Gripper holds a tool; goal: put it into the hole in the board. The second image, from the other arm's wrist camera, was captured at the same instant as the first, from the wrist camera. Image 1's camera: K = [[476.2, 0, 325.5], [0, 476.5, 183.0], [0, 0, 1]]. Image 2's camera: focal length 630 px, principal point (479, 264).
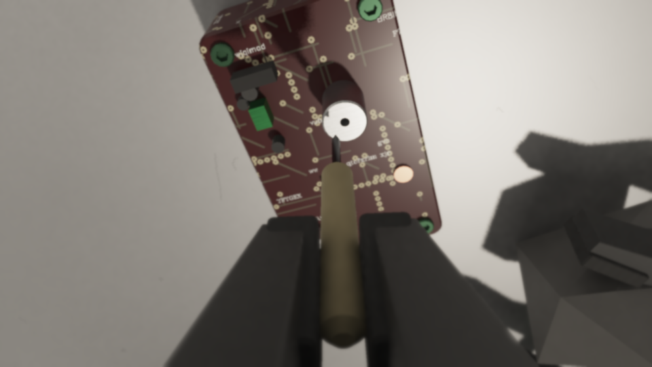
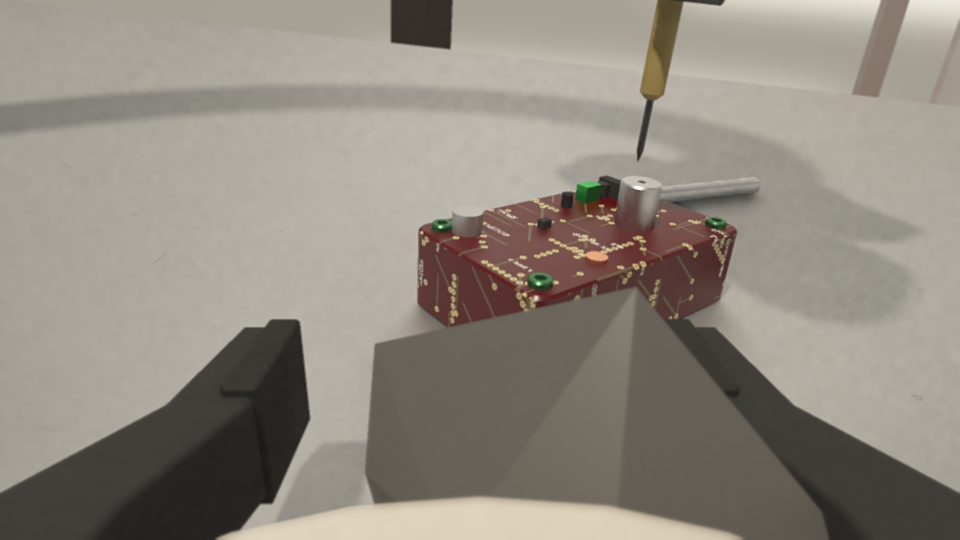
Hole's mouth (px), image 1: (344, 122)
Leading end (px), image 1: (335, 135)
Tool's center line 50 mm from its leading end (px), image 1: (341, 298)
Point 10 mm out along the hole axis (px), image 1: (346, 143)
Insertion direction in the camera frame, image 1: [0.00, -0.57, 0.82]
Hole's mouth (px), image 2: (641, 181)
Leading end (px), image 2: (637, 161)
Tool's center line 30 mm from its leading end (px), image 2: (662, 41)
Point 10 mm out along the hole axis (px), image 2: (648, 144)
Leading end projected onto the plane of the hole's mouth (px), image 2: (634, 179)
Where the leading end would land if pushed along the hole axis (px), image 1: (335, 124)

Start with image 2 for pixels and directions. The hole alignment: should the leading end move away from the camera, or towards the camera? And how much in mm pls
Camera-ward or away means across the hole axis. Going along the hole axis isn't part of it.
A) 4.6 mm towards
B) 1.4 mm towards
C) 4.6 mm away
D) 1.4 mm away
B

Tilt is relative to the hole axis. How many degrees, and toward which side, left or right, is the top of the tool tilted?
2 degrees, right

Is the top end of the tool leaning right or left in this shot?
Right.

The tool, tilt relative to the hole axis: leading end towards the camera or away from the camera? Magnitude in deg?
Towards, 1 deg

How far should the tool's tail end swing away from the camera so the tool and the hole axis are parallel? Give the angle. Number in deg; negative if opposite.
-1
